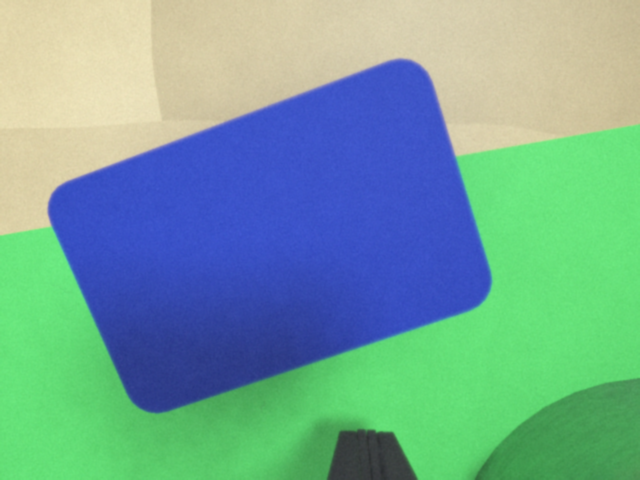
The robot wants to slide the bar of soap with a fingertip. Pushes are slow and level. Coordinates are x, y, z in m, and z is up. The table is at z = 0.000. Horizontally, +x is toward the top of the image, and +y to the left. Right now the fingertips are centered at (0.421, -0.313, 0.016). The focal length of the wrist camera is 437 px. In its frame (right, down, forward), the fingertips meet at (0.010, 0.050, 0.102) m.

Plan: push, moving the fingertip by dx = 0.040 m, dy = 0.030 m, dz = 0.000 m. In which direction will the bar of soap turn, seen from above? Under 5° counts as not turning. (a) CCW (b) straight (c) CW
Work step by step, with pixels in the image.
The push goes from (364, 453) to (232, 288).
In the image, it goes mostly up.
The center of mass is at (277, 238).
The push's line passes left of the center of mass.
Pushing up, left of the center of mass, turns it clockwise.
Answer: c

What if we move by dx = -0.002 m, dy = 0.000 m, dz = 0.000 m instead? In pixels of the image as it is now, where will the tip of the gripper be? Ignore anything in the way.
(364, 463)
